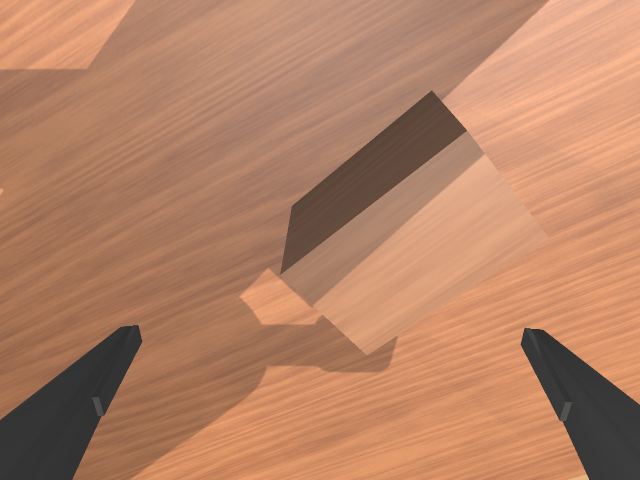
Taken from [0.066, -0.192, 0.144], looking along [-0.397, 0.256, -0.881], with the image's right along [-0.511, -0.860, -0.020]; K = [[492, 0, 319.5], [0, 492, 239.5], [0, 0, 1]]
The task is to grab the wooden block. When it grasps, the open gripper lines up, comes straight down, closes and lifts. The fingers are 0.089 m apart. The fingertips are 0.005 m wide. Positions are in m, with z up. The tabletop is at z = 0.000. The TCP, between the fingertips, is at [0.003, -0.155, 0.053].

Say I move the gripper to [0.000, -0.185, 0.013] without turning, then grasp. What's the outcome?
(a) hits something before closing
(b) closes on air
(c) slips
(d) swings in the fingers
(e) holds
e
